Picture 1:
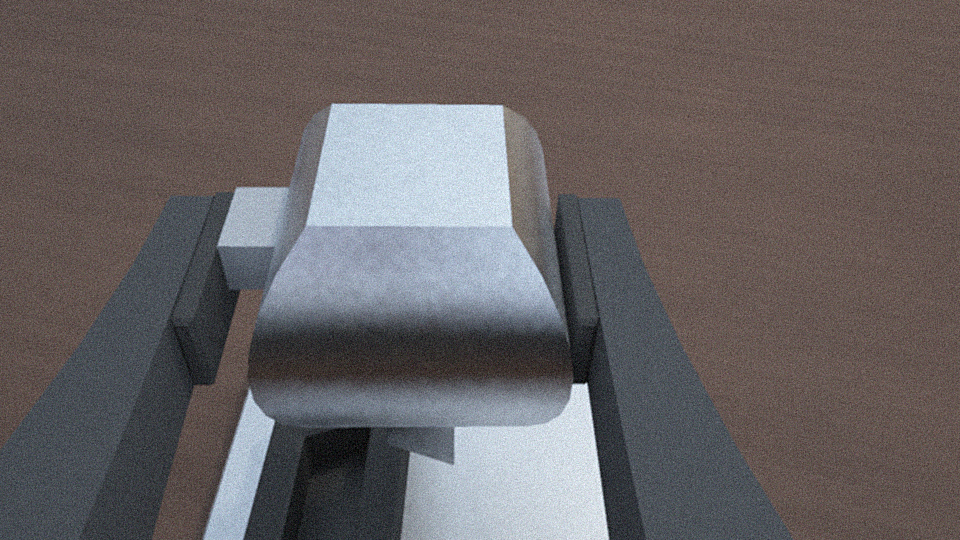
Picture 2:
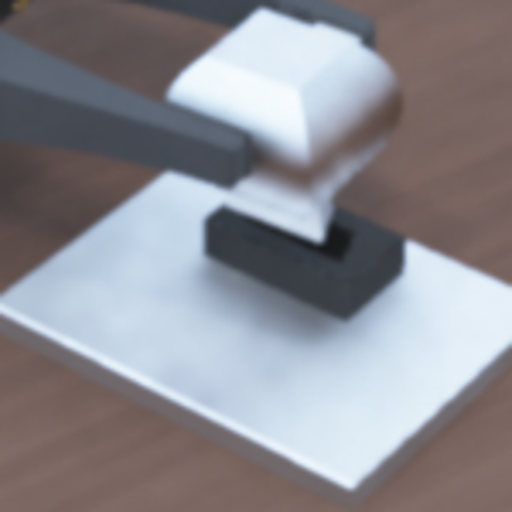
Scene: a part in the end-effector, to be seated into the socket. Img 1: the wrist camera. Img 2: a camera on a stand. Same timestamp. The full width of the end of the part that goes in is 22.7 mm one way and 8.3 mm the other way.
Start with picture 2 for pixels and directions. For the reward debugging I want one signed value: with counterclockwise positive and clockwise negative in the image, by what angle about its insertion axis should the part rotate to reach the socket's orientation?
-3°
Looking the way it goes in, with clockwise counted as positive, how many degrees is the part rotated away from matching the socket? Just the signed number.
-3
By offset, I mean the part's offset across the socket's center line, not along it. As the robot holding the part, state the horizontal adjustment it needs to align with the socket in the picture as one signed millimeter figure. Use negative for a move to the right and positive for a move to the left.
-4 mm
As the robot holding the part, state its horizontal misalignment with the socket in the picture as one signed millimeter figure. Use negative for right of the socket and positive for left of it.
+4 mm
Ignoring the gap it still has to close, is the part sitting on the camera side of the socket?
Yes
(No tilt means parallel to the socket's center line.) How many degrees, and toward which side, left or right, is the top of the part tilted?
3 degrees, left
